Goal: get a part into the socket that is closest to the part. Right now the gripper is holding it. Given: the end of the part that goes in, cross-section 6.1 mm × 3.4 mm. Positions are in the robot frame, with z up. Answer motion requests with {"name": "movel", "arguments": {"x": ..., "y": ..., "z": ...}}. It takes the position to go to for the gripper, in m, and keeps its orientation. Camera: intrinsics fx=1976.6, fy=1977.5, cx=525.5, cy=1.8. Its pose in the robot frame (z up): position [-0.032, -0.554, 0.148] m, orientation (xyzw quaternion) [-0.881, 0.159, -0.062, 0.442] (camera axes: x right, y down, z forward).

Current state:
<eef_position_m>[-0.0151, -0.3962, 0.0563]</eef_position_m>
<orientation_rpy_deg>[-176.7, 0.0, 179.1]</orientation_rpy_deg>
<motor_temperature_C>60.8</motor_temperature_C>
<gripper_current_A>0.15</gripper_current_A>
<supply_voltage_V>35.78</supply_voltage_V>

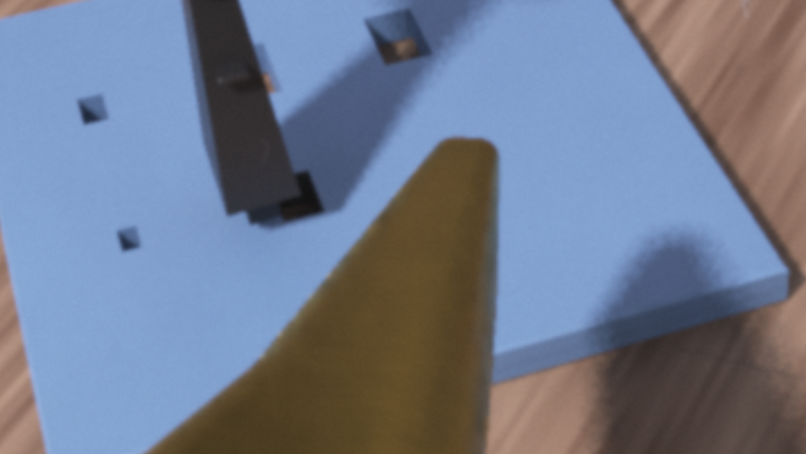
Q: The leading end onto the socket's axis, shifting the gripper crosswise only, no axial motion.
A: {"name": "movel", "arguments": {"x": -0.0109, "y": -0.3947, "z": 0.0563}}

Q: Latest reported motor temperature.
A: 60.8 C
